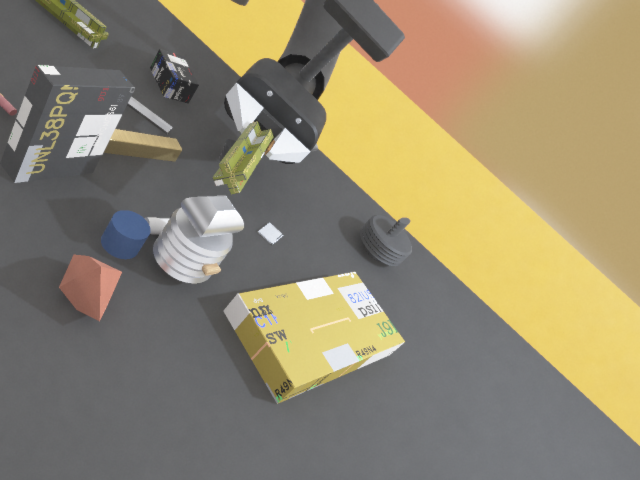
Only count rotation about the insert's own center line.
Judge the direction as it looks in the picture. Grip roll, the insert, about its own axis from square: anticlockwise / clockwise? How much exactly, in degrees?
31° clockwise

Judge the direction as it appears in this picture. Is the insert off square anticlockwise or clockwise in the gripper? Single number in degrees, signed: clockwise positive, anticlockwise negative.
+31
